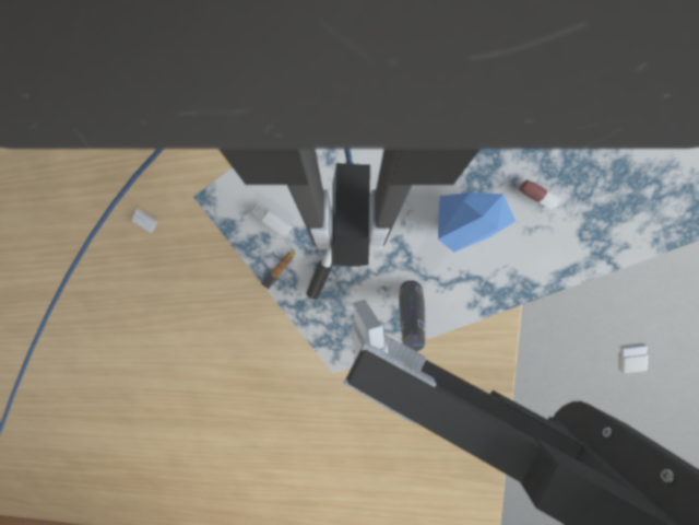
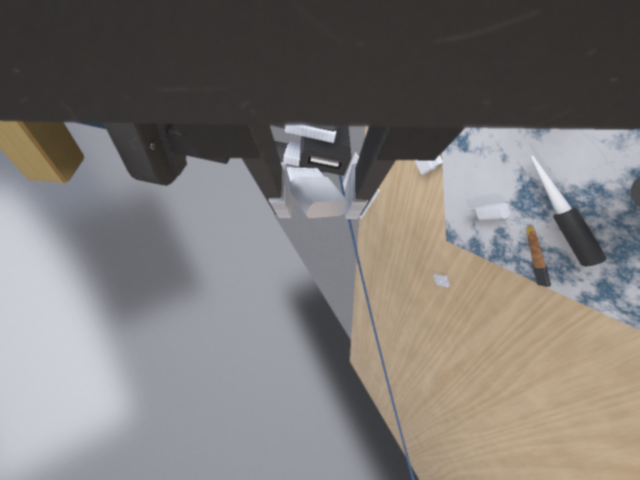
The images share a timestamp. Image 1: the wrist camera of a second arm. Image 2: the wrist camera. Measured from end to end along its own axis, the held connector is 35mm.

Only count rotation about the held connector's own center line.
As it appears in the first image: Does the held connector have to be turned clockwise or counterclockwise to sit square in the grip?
Clockwise
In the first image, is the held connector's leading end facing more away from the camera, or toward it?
Toward
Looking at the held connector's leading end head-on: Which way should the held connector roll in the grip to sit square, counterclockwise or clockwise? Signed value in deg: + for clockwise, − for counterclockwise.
21
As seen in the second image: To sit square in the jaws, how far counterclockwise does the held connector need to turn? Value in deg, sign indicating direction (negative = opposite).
21
